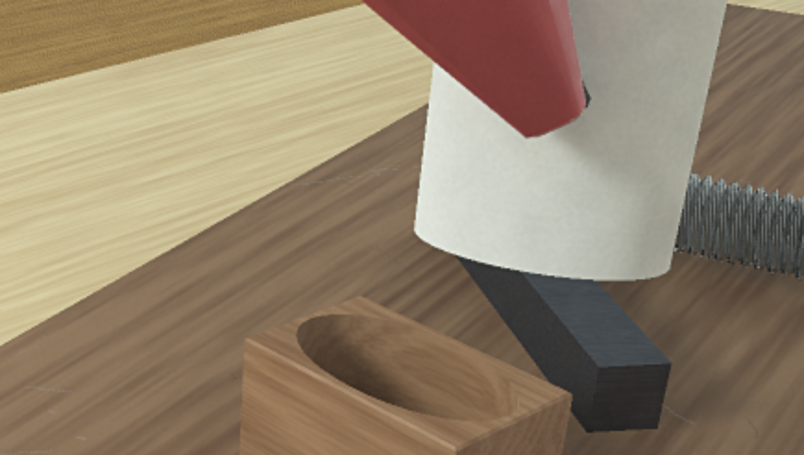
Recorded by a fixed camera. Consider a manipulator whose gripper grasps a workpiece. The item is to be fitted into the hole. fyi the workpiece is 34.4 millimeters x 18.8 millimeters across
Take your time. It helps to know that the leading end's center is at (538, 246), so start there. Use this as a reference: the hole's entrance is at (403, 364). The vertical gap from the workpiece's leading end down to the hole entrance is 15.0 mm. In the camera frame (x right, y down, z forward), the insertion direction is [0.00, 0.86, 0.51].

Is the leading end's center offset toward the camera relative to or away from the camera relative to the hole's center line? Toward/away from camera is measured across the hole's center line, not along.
Away
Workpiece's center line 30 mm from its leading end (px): (575, 24)
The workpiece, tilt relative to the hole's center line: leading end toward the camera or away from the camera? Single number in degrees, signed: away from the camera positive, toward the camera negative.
-1
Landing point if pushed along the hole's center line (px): (523, 344)
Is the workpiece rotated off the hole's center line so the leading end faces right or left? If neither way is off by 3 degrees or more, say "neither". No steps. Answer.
neither
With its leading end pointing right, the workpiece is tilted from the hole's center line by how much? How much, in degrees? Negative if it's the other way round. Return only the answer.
0
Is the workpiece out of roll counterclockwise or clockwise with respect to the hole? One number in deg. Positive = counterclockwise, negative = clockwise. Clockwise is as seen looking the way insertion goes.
27
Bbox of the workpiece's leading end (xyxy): [414, 215, 668, 280]
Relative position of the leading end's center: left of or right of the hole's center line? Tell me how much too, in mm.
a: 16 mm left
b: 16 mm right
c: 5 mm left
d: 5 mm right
b
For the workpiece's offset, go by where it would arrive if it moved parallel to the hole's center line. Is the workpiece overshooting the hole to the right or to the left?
right
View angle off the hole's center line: 63 degrees
